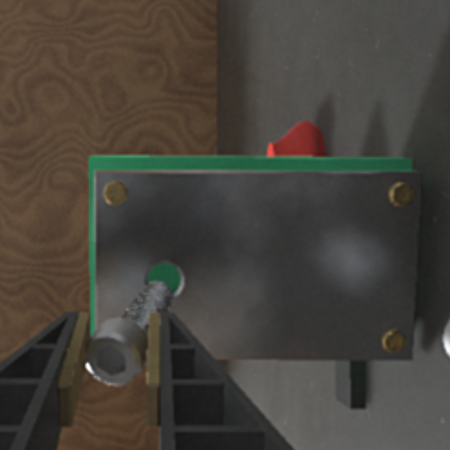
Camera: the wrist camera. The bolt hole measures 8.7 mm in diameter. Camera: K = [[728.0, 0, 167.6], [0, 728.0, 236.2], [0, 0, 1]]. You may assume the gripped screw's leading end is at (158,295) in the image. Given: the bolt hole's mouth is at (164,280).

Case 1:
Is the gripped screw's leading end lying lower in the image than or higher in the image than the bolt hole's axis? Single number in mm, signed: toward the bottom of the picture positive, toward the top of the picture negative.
1.2
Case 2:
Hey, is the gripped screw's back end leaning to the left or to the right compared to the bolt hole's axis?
Left
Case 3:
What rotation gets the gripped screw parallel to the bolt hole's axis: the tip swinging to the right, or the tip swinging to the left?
Left
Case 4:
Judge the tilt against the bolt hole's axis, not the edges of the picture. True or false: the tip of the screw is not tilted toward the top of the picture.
False
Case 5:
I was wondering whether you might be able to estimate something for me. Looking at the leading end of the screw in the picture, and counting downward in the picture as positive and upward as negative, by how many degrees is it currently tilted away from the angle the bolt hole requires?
-13°
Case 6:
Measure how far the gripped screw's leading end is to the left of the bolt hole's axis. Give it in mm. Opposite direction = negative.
1.3
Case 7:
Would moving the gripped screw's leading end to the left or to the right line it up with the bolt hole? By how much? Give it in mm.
1.3 mm right
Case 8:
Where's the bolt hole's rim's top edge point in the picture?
(164,263)
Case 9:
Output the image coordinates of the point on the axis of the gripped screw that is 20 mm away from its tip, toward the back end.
(129,335)
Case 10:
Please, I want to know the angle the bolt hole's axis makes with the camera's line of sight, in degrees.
12
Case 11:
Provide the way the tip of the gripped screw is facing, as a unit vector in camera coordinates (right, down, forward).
[0.30, -0.35, 0.89]
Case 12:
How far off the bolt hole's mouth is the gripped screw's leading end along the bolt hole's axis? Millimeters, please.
Unclear from nearly end-on: probably 0 to 19 mm. A look from the side would help.
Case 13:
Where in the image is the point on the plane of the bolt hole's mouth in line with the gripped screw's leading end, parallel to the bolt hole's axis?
(158,285)
